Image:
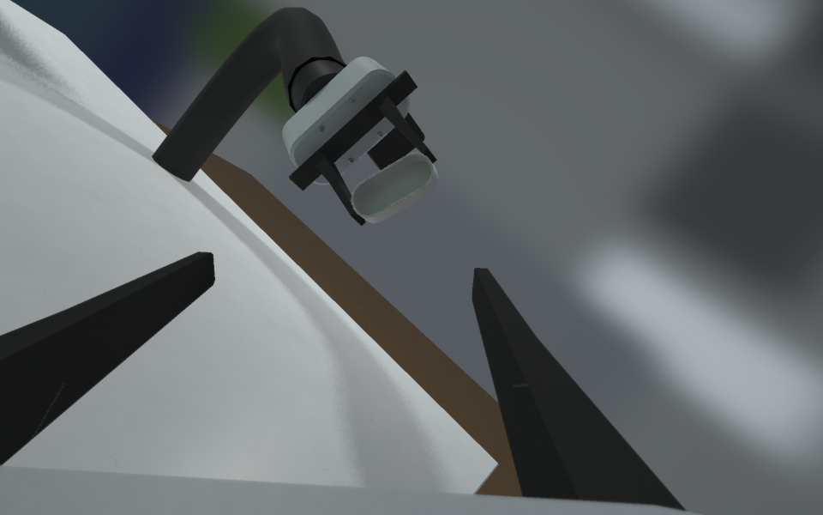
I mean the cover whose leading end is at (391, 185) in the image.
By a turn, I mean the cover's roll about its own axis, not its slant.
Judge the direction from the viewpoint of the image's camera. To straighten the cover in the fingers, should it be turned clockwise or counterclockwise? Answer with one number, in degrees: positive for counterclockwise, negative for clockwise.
12

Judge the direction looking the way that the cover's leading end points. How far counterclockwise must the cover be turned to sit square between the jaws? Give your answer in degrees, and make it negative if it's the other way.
-12

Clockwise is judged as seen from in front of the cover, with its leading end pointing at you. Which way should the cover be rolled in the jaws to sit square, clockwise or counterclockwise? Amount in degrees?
12 degrees counterclockwise

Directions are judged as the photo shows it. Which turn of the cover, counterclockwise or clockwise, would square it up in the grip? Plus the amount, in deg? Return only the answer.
12 degrees counterclockwise
